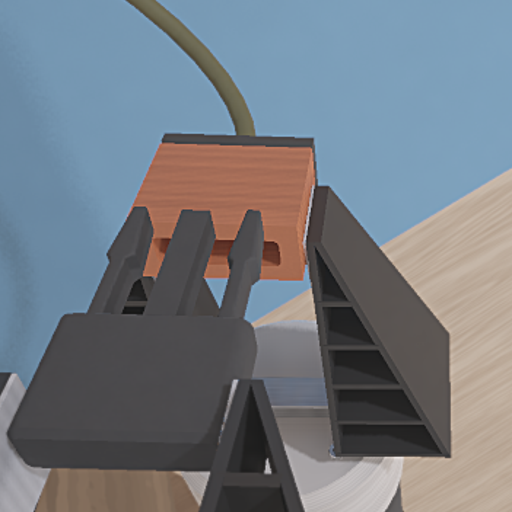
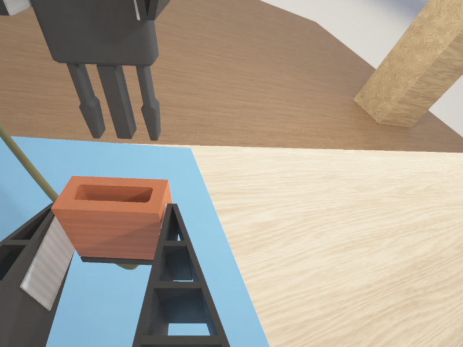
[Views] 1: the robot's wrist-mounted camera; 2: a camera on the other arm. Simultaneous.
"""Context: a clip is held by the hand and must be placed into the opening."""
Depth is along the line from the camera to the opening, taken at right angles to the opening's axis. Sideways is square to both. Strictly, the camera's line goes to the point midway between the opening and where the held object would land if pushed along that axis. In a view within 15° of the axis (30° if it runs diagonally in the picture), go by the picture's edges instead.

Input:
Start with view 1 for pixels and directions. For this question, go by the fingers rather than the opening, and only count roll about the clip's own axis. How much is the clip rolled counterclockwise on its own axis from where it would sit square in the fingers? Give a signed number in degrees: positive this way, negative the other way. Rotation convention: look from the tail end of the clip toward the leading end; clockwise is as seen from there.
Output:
0.0

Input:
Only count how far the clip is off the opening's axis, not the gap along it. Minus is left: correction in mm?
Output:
4.7 mm

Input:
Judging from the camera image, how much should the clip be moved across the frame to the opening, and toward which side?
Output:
4.7 mm toward the right

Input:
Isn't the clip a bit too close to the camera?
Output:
Yes

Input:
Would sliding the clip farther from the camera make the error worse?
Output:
No

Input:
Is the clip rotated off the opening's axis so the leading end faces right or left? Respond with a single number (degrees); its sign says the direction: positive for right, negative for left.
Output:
0.0

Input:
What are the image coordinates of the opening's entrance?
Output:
(217, 252)

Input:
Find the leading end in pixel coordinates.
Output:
(199, 221)

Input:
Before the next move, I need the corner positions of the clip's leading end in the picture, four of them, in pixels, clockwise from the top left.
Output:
(132, 206), (260, 210), (264, 236), (141, 232)

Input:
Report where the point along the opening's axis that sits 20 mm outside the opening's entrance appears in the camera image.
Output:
(195, 326)

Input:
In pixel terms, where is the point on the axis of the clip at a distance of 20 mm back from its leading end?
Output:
(171, 304)

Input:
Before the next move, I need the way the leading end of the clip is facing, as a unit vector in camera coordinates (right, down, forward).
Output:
[0.01, -0.72, 0.69]

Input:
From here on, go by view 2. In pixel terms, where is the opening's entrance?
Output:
(112, 193)

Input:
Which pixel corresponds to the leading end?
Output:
(127, 134)

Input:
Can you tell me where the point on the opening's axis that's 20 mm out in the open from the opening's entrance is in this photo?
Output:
(94, 143)

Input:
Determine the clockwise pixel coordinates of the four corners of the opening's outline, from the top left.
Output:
(78, 184), (153, 187), (148, 202), (69, 199)

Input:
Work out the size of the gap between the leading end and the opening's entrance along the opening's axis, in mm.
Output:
11.0

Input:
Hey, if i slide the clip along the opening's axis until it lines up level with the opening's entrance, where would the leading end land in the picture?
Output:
(134, 159)

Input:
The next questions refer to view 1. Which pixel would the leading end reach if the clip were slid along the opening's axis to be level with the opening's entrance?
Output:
(212, 183)
